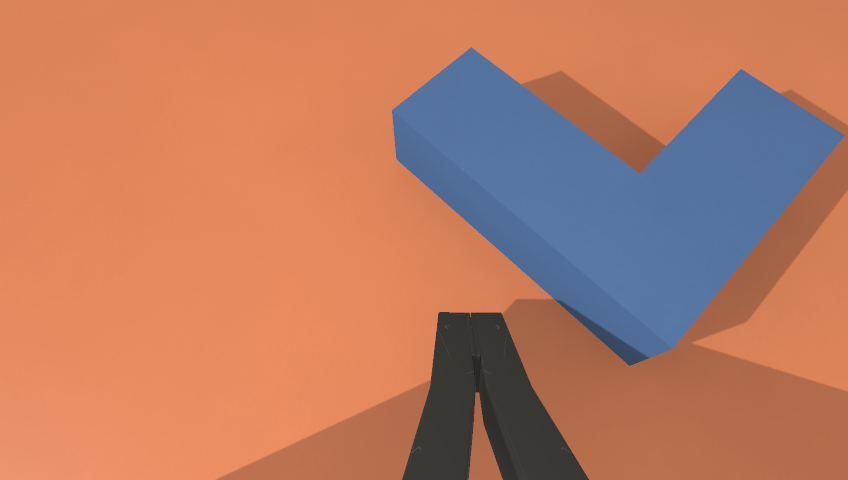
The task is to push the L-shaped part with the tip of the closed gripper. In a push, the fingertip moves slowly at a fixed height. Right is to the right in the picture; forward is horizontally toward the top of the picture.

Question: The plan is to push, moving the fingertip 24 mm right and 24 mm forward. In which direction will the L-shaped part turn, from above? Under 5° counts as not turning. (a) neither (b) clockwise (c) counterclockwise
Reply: a
